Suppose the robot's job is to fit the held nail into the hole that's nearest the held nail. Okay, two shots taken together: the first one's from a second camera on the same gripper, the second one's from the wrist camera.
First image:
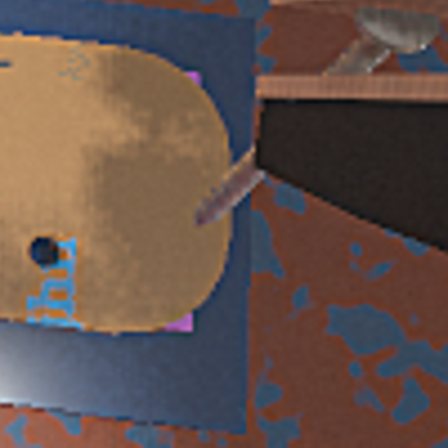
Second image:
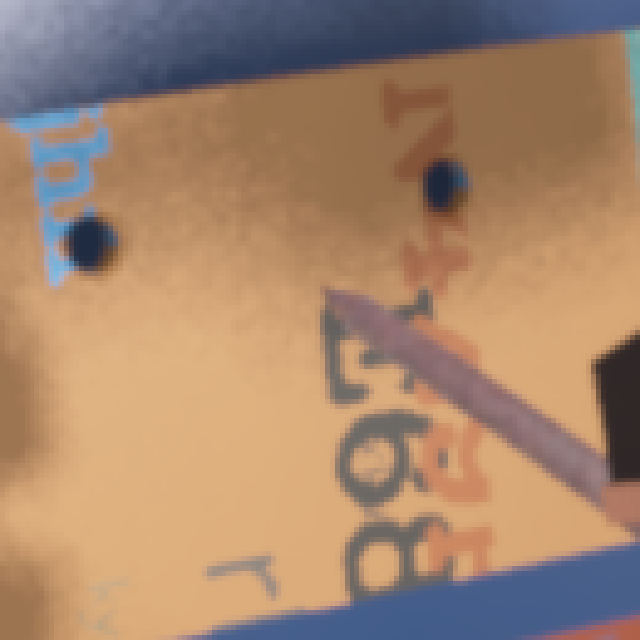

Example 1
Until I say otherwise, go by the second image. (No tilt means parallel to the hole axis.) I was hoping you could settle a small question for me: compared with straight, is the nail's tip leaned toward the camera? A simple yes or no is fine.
Yes

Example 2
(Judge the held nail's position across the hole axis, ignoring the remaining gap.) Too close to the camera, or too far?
Too far.

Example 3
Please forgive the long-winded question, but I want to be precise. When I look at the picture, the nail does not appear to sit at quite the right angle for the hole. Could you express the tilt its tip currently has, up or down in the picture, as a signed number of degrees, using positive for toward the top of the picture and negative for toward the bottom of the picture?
+14°

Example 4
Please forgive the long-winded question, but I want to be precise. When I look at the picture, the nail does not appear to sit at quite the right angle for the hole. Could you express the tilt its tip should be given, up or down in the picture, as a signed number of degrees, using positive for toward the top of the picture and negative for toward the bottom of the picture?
-14°

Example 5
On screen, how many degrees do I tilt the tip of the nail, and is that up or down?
14°, down
